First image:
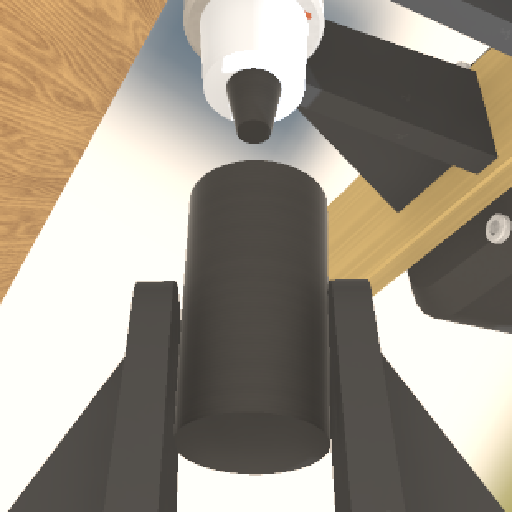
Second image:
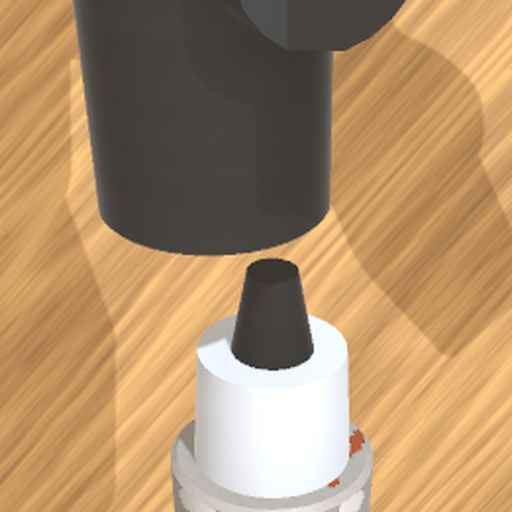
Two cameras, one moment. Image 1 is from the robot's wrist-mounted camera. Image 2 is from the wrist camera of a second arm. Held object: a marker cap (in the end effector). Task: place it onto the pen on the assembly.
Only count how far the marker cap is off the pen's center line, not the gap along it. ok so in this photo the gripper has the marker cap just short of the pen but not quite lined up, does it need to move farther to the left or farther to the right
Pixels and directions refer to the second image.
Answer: farther to the right
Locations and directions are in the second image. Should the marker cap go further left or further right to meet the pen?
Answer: right
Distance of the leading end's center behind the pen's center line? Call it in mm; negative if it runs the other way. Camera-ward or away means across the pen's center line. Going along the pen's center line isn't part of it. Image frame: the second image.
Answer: -2.9
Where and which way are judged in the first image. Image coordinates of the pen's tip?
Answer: [253, 132]
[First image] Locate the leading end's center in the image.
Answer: [258, 203]
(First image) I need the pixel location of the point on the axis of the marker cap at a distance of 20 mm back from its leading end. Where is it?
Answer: [254, 348]
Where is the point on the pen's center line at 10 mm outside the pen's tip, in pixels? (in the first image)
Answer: [253, 198]
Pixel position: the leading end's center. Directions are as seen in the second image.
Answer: [215, 205]
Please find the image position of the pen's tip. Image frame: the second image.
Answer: [272, 270]
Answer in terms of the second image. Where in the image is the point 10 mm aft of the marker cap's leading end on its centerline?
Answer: [207, 59]
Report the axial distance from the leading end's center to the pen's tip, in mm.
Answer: 6.7 mm
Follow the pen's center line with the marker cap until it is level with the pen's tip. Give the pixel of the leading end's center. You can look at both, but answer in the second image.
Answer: [218, 289]
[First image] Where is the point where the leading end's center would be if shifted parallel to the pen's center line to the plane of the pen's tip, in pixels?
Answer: [258, 160]
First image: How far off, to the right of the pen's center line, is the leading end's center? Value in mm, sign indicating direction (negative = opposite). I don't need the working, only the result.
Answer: +0.6
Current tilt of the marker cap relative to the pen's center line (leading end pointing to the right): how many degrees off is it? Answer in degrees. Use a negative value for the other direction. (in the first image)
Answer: +1
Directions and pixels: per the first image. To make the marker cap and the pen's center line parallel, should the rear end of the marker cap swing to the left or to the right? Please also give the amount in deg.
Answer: right, 1°
